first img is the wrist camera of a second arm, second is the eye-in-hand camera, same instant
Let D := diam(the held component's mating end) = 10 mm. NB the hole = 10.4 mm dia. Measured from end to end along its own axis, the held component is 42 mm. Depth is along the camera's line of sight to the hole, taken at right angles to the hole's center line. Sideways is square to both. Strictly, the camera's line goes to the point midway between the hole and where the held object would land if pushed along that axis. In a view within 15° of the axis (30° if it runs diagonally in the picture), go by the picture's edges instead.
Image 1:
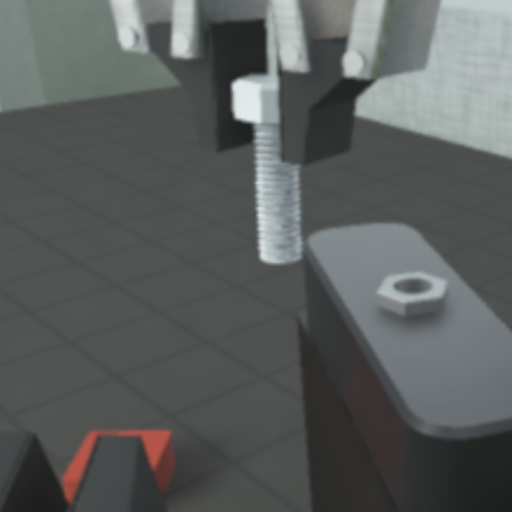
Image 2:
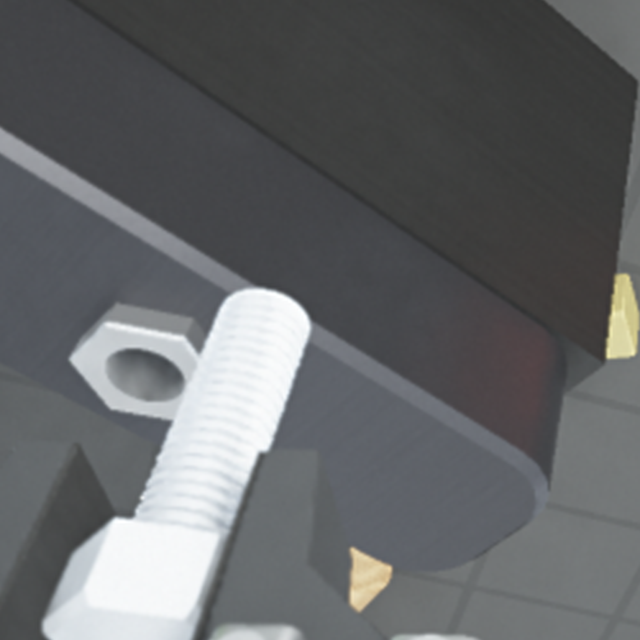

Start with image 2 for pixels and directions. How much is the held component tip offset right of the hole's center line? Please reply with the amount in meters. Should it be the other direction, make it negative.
0.0098
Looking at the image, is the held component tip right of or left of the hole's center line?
right
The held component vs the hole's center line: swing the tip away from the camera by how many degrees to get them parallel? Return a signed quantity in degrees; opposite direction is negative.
3
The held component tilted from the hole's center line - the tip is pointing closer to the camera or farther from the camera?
closer
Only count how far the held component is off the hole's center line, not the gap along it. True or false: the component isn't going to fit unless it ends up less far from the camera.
False
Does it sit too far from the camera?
No.
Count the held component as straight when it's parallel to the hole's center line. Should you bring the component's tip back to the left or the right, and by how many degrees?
The right, 2°
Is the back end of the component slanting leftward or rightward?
It slants rightward.
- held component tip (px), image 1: (281, 257)
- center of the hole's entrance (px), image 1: (413, 285)
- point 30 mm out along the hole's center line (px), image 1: (412, 173)
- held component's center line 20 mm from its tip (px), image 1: (277, 175)
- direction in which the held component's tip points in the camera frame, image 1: [-0.05, 0.92, 0.38]
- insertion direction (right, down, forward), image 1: [-0.02, 0.90, 0.44]
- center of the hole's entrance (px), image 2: (145, 375)
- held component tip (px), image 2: (266, 317)
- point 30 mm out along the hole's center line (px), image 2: (50, 561)
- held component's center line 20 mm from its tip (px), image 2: (213, 456)
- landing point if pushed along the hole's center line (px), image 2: (294, 252)
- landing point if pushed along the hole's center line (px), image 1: (284, 301)
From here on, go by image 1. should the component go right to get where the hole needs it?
yes
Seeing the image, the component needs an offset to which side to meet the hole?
The right
